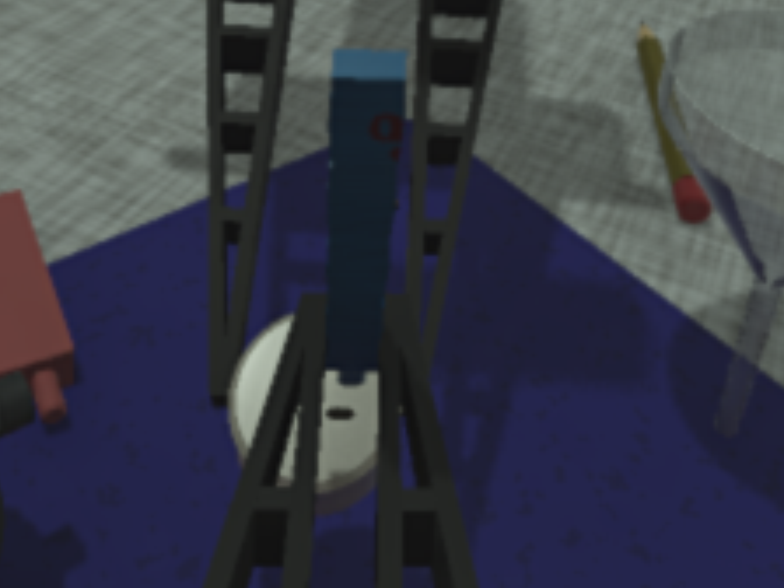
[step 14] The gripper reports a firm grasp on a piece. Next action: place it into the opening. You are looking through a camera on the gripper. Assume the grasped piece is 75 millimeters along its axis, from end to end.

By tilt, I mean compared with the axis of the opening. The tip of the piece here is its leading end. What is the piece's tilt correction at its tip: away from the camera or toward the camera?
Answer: The tip needs 3° away from the camera.
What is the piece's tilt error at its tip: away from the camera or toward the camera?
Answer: The tip is off by 3° toward the camera.
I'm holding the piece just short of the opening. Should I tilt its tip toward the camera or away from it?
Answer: Away from the camera.
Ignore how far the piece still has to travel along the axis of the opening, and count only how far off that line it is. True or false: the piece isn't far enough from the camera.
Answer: True
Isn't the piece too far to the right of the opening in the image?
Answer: Yes
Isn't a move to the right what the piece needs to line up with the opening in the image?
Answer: No
